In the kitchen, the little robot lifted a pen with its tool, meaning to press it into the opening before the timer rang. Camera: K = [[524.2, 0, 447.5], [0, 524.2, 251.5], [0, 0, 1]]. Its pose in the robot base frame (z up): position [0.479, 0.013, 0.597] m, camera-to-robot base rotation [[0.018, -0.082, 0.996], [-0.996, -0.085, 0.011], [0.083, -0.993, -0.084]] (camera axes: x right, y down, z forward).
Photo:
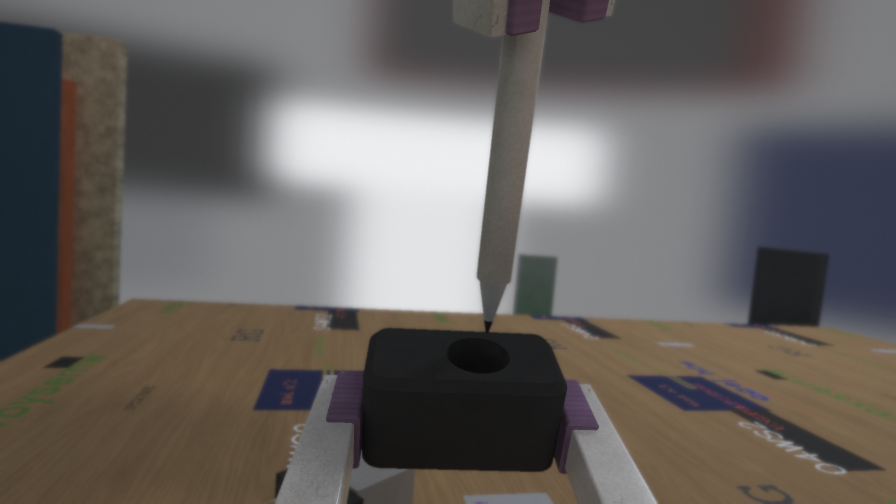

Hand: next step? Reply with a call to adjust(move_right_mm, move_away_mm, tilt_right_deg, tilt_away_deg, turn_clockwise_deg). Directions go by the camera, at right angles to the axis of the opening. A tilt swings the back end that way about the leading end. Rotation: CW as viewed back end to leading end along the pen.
adjust(-1.5, -8.5, 0, 0, 0)

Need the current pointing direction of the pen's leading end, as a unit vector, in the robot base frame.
[0.30, 0.00, -0.95]

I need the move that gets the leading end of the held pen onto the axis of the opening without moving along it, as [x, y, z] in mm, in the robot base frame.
[-8.0, 2.2, -2.5]

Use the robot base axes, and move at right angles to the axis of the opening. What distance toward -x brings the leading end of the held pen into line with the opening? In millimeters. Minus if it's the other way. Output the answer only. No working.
8.0

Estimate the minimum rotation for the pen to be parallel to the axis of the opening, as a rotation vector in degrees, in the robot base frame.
[0, 0, 0]

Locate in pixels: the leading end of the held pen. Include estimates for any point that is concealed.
(487, 332)

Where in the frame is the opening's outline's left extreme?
(446, 350)

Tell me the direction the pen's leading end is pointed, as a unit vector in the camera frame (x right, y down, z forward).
[-0.08, 0.92, 0.38]

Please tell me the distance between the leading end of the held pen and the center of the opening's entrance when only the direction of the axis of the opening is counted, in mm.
1.2

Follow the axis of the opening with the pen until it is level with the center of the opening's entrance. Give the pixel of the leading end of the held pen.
(486, 336)
